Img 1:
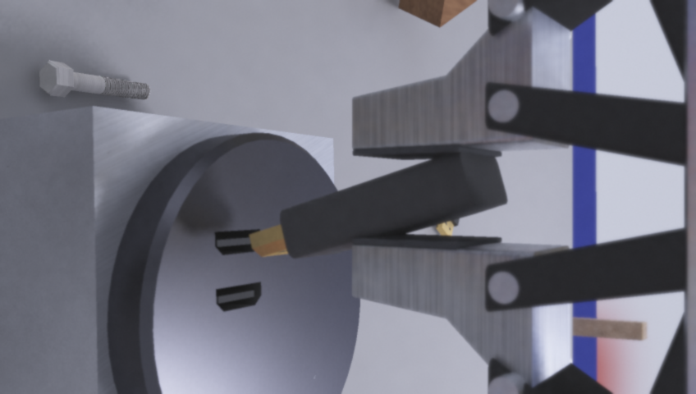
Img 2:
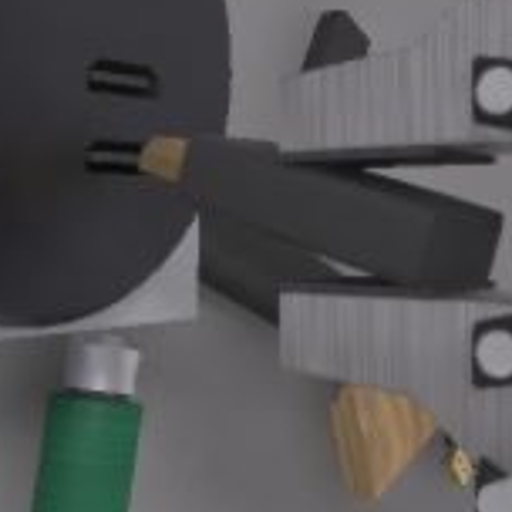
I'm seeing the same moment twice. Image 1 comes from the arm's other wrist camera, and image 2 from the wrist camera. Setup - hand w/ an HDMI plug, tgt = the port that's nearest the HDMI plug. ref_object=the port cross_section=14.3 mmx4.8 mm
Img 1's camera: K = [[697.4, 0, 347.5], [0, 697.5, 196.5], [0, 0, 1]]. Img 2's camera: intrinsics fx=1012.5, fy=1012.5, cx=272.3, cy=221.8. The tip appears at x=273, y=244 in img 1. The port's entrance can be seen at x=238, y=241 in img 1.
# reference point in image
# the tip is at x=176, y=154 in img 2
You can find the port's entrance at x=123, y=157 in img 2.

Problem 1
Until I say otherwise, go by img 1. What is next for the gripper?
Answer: Swing the HDMI plug's back end 14.3° toward the bottom of the picture, pivoting on its tip. Shift the HDMI plug 0.09 cm further from the camera. Then guide it straight in.
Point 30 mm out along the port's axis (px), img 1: x=364, y=243
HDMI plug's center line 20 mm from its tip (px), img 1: x=356, y=218
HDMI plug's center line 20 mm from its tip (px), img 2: x=287, y=191
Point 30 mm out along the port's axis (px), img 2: x=290, y=154
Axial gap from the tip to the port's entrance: 0.96 cm
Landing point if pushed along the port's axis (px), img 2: x=128, y=155
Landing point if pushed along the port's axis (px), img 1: x=235, y=243
